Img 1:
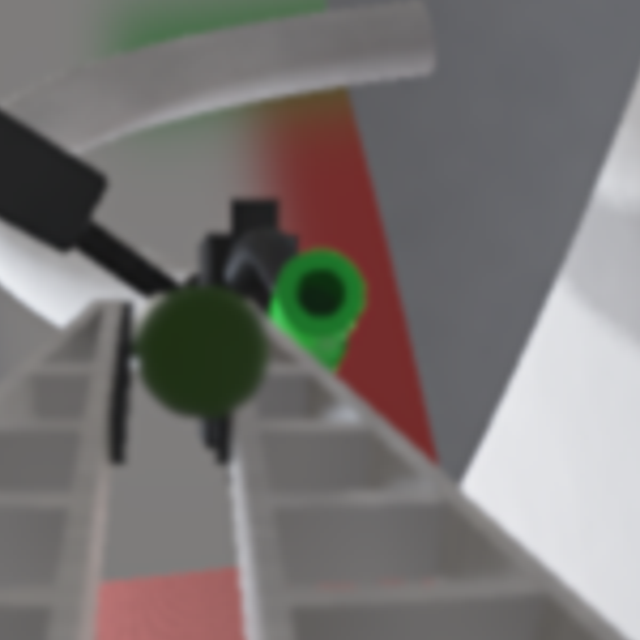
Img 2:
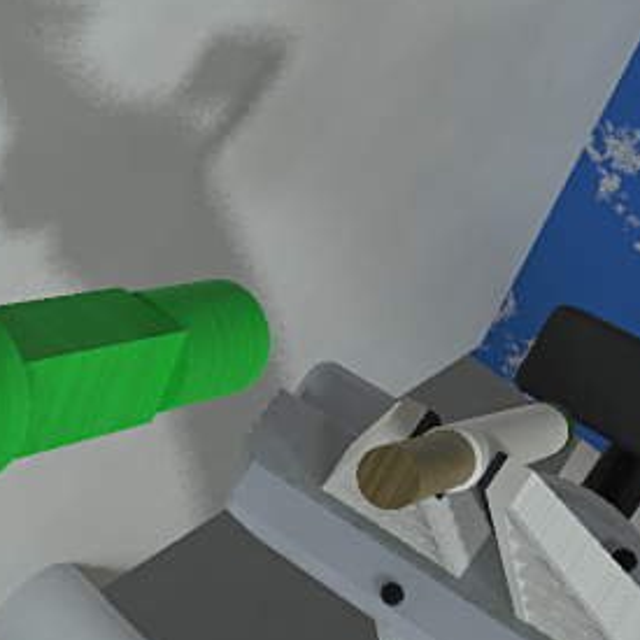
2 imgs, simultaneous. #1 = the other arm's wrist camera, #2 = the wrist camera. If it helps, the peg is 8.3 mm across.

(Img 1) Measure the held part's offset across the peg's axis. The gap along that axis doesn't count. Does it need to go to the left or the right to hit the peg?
left
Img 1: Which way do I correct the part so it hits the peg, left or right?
left
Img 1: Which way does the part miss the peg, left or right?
right
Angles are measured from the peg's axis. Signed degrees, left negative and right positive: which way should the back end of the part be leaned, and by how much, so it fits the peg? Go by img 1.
-6°
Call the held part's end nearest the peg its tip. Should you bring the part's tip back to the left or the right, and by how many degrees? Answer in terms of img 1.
The right, 6°
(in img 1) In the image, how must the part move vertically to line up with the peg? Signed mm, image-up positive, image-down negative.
-5 mm
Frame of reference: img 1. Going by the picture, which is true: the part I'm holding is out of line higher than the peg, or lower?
higher
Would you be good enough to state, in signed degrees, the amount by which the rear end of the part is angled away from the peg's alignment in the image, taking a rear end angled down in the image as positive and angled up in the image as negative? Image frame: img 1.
+11°
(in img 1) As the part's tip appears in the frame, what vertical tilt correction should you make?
Tip tilted down
